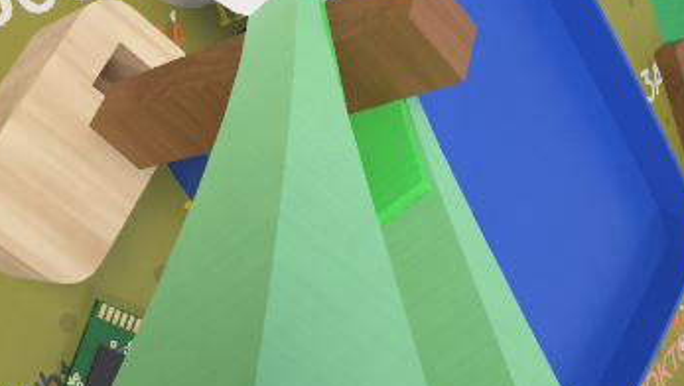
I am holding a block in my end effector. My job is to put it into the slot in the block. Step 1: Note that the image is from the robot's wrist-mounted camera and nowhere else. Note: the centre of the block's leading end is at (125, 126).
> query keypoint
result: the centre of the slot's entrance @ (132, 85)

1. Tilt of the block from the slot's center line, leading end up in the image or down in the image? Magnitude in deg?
3 degrees down
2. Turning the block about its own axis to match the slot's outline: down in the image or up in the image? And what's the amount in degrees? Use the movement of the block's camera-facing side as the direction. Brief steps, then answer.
Across its leading end, its midline runs from (100, 104) to (150, 148)
Matched to the slot, that would run from (100, 104) to (150, 147)
So it's rolled about 1° up in the image
Answer: 1 degree down
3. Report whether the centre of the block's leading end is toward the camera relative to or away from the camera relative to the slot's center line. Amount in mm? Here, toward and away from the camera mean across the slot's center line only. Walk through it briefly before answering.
Leading end at (125, 126), slot at (132, 85)
Gap along the axis ≈ 8.5 mm
Pushed straight in, it lands at (106, 130)
Its miss has a component of 36.3 px toward the camera
Scale that way ≈ 4.13 px/mm
Offset = 36.3 / 4.13 = 8.8 mm
Answer: 8.8 mm toward
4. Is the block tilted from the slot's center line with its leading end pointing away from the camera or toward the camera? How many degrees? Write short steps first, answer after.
Leading end at (125, 126)
50 mm back along its center line: (307, 68)
If it were straight, that would be at (274, 94)
The difference has a component of 42.3 px away from the camera
At about 4.84 px/mm, that's 42.3 / 4.84 = 8.7 mm
Its back end leans asin(8.7 / 50) = 10° that way, so its leading end points toward the camera
Answer: 10 degrees toward
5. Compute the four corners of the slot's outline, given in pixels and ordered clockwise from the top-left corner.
(120, 41), (171, 84), (145, 128), (91, 85)
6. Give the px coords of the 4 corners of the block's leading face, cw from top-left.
(112, 83), (160, 127), (139, 169), (88, 125)
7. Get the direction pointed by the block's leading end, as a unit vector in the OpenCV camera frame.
[-0.68, 0.29, 0.68]
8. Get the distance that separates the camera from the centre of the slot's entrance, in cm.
19.8 cm
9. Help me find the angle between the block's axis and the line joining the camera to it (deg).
38
